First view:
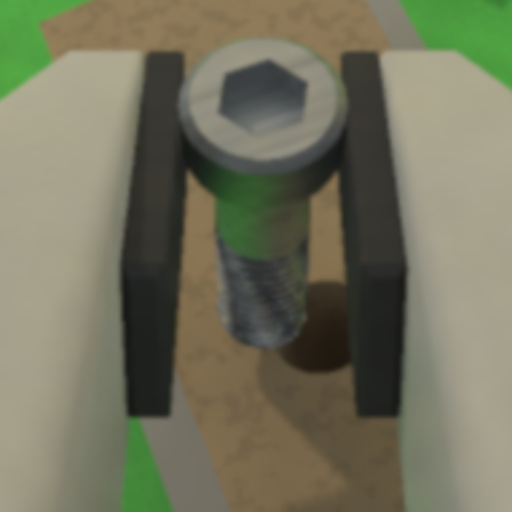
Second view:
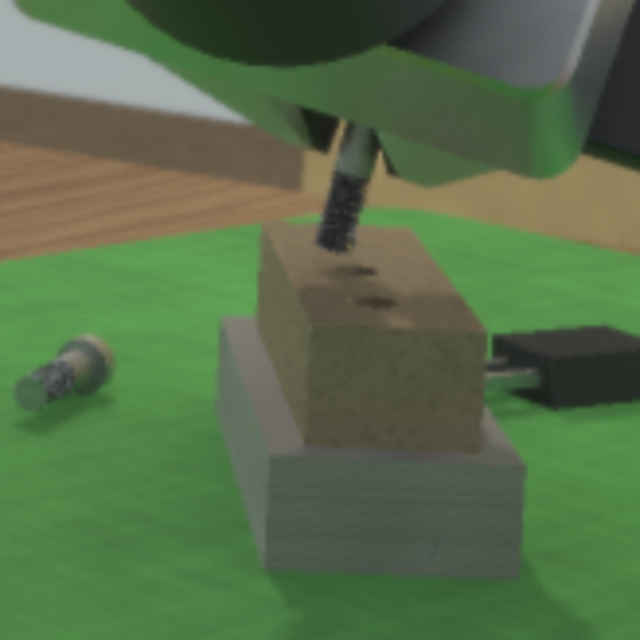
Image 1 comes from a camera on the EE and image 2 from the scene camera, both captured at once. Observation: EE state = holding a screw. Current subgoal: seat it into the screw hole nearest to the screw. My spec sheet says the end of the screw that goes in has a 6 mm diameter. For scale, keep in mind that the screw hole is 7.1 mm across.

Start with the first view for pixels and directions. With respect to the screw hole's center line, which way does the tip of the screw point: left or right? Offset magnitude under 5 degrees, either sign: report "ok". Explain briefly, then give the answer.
Tip at [262, 311]
20 mm back along its center line: [262, 144]
If it were straight, that would be at [189, 150]
The difference has a component of 69.9 px right
At about 17.54 px/mm, that's 69.9 / 17.54 = 4.0 mm
Its back end leans asin(4.0 / 20) = 12° that way, so its tip points left
=> left
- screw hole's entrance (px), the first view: [322, 326]
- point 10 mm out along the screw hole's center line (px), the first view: [294, 254]
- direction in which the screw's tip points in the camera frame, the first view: [0.00, 0.56, 0.83]
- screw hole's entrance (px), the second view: [354, 270]
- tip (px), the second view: [331, 247]
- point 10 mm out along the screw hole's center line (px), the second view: [358, 203]
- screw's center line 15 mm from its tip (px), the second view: [358, 152]
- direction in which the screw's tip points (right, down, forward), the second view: [-0.25, 0.96, 0.14]
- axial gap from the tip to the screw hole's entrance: 3.0 mm
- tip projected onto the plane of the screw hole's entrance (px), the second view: [330, 267]
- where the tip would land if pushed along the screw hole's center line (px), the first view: [271, 331]
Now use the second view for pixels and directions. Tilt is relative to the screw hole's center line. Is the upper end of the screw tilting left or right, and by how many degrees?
Right, 12 degrees
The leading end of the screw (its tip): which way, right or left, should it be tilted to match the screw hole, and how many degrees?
Right, 12°
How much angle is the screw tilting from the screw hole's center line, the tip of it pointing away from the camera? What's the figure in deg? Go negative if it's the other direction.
2
